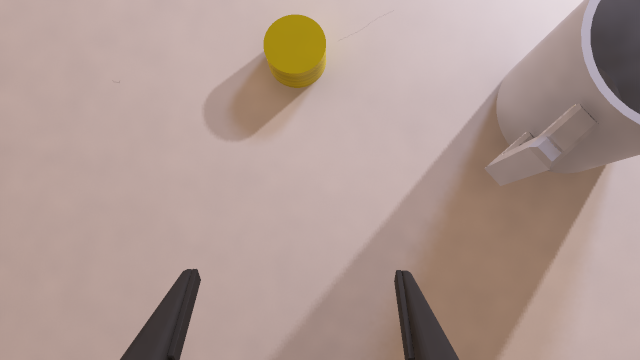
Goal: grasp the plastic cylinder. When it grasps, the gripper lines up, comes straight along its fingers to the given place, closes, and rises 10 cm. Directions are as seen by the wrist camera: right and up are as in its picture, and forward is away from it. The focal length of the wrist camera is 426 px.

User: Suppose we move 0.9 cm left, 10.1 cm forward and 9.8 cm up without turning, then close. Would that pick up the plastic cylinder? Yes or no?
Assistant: Yes
